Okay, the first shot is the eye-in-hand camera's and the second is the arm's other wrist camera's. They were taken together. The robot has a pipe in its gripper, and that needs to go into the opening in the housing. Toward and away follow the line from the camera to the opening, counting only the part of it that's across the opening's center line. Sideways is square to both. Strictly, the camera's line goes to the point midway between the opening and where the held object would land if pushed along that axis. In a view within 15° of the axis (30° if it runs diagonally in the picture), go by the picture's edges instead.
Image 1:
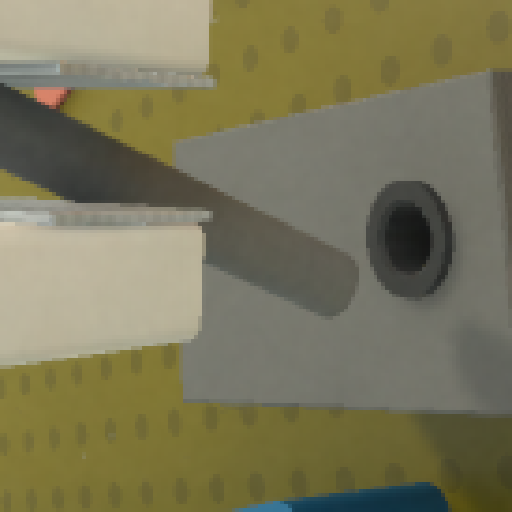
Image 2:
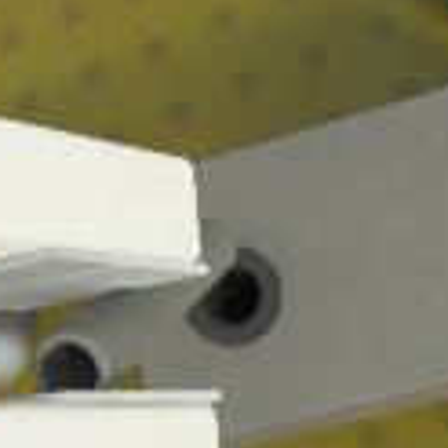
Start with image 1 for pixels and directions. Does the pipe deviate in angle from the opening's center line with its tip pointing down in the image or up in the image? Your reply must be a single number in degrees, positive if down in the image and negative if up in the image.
20
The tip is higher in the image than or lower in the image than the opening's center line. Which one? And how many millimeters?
Lower, 4.6 mm
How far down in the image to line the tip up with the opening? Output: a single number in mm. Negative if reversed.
-4.6
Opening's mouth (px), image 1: (404, 238)
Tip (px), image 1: (334, 285)
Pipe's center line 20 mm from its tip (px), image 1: (189, 215)
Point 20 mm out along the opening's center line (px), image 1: (253, 239)
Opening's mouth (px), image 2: (230, 294)
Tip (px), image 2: (207, 246)
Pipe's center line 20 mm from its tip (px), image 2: (159, 290)
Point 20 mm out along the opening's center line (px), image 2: (182, 276)
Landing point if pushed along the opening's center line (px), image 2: (228, 257)
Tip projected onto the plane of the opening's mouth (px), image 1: (401, 283)
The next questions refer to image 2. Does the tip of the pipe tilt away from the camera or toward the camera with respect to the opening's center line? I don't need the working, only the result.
Away
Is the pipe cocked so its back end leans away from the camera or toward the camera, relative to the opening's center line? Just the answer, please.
Toward
